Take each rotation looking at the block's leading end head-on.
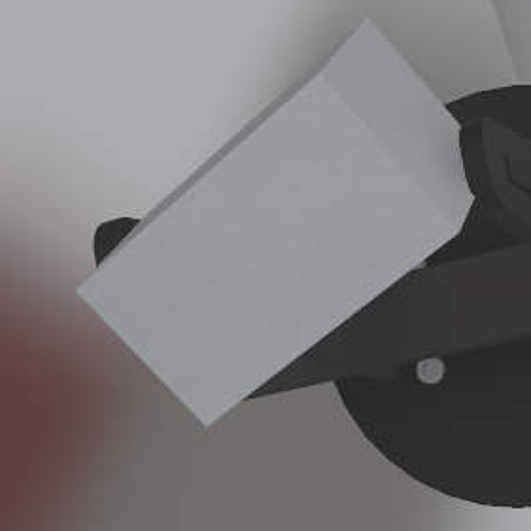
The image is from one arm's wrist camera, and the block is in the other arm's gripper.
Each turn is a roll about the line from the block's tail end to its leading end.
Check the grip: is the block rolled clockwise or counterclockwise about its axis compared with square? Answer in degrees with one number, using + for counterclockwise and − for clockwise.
23
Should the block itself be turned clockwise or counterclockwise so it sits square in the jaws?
clockwise
